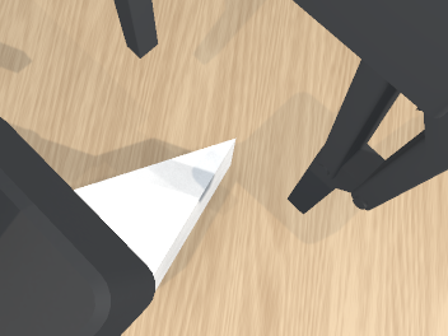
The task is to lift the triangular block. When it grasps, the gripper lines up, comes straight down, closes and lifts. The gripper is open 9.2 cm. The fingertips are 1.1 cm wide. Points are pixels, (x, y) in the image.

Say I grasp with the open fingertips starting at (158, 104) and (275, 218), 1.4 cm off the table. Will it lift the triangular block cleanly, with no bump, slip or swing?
Yes.
